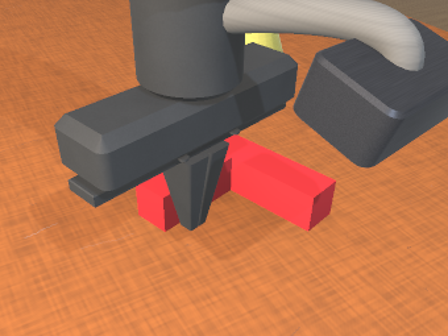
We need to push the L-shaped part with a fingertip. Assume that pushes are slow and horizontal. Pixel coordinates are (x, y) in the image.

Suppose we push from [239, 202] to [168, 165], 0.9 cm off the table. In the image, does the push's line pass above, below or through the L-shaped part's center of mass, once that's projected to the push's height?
Below it

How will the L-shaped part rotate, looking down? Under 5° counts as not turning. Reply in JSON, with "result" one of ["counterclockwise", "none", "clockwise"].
{"result": "clockwise"}
